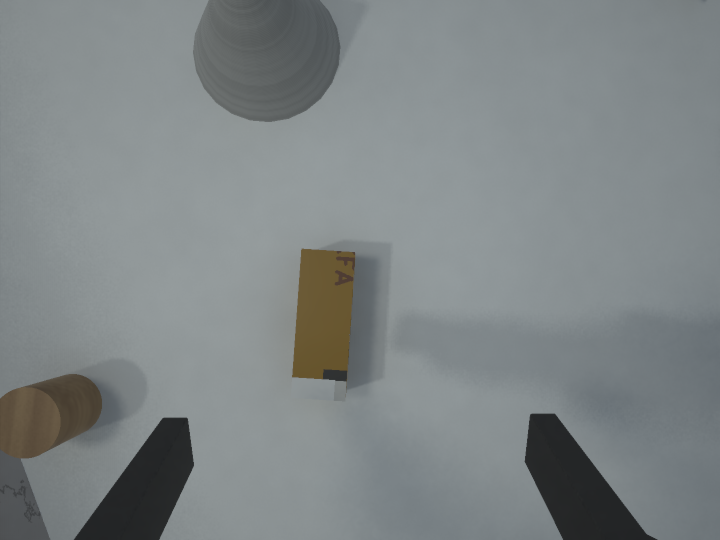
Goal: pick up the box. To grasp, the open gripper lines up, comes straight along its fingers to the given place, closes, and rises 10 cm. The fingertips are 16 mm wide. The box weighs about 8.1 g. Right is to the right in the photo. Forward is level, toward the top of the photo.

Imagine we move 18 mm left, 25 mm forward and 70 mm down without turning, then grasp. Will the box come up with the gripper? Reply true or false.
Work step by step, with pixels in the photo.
Open fingertips: [206, 329] and [424, 327]
Their height above the table: 23 mm
Way in: clear.
The fingers overlap it by 3 mm from their tips.
Width at the pads: 22 mm
Once gripped, the pads press on it about 5° from head-on.
Weight: about 8.1 g
Center of mass: [325, 322]
The pads can hold that.
Answer: true
